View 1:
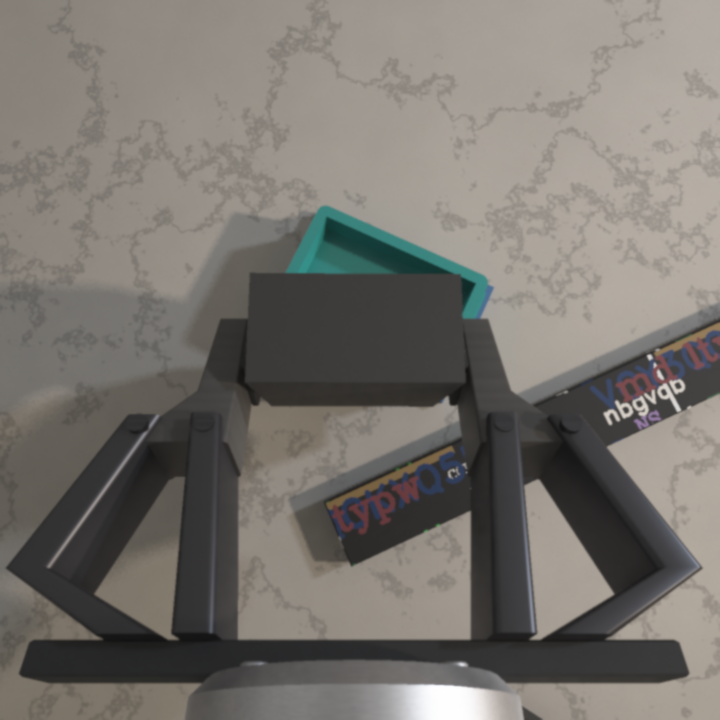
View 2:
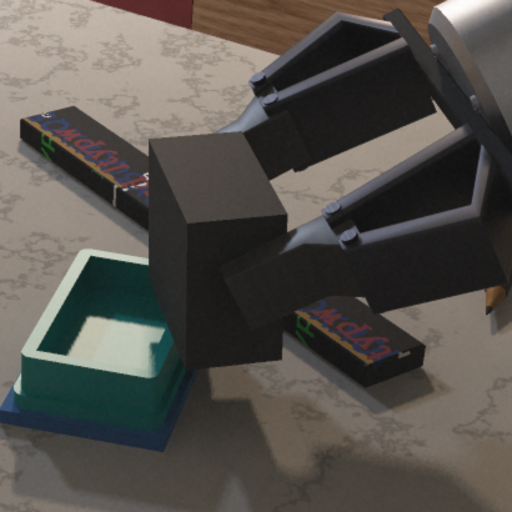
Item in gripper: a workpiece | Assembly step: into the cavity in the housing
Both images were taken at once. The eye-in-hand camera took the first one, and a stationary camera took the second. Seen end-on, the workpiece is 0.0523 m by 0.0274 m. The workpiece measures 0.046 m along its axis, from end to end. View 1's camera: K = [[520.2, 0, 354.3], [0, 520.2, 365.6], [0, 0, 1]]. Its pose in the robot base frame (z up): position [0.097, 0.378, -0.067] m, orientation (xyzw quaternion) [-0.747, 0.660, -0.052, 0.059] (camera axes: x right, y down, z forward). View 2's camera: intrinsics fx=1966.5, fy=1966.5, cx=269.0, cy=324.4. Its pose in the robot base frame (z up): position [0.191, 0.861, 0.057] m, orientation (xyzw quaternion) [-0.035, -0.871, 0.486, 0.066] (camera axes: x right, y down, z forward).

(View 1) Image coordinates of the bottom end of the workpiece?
(352, 365)

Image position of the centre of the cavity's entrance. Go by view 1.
(381, 289)

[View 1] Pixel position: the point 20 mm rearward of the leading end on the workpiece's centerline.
(353, 351)

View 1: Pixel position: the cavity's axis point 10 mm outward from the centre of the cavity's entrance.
(382, 280)

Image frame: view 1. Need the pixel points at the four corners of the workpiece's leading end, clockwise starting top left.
(274, 324), (430, 325), (433, 406), (271, 406)

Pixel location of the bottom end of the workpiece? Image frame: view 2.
(213, 318)

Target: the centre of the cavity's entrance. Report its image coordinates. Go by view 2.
(117, 310)

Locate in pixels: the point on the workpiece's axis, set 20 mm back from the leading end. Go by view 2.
(214, 257)

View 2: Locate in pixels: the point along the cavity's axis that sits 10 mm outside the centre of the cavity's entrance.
(118, 280)

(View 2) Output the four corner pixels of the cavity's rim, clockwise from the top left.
(90, 255), (192, 272), (146, 369), (36, 350)

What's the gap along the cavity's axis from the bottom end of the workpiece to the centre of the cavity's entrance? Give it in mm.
1 mm

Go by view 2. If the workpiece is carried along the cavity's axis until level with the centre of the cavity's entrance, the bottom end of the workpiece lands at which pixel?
(212, 321)

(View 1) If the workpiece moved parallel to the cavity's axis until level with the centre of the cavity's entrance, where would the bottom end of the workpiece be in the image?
(352, 365)

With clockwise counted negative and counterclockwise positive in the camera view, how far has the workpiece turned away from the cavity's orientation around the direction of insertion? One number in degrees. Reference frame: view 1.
+25°

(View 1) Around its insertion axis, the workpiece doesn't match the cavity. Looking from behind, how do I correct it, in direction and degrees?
Clockwise by 25°

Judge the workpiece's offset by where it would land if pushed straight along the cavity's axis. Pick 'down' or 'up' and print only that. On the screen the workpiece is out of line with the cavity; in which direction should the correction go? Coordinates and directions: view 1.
up

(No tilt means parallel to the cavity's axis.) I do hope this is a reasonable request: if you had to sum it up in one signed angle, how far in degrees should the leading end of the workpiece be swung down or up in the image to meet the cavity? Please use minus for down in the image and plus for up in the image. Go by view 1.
+3°

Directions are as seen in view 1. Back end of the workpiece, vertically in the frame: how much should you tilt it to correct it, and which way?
3°, down

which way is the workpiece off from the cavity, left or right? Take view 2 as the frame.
right

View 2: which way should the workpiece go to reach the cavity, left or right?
left
